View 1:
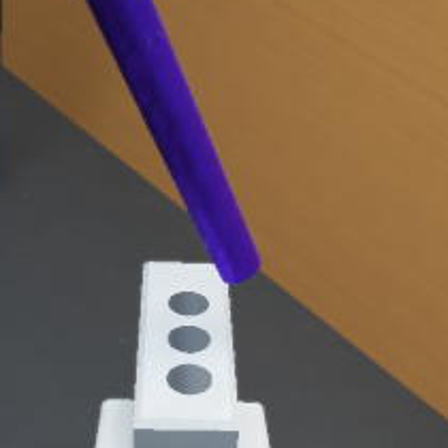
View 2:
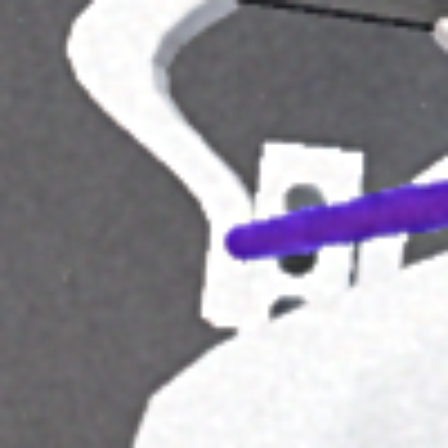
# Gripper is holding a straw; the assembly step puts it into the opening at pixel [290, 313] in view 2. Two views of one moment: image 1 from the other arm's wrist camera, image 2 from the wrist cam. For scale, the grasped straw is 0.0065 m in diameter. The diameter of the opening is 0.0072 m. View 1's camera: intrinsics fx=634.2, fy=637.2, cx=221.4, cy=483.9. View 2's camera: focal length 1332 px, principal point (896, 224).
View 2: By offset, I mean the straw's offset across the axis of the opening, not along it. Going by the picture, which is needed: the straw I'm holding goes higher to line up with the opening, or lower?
lower
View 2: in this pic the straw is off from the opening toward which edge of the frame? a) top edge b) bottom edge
a
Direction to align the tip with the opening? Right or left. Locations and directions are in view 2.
right
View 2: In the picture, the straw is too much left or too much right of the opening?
Too much left
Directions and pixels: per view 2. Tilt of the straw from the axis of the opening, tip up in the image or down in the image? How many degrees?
up, 0.6°
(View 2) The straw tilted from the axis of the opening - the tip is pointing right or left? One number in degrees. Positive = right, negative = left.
-26.6
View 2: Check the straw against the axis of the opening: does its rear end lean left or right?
right
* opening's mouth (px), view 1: (188, 303)
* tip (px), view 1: (240, 269)
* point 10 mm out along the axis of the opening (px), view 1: (190, 250)
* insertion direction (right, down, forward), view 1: [-0.07, 0.63, 0.77]
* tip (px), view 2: (243, 243)
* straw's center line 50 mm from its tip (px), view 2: (400, 211)
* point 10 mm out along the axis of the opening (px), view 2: (287, 308)
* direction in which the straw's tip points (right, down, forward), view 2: [-0.75, 0.09, 0.66]
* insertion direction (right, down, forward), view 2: [-0.37, 0.15, 0.92]
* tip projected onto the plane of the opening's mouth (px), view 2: (249, 253)
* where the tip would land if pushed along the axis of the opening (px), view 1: (233, 340)
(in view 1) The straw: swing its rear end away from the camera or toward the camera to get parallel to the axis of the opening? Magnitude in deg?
away, 2.7°
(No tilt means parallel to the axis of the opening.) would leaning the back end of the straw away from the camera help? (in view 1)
yes
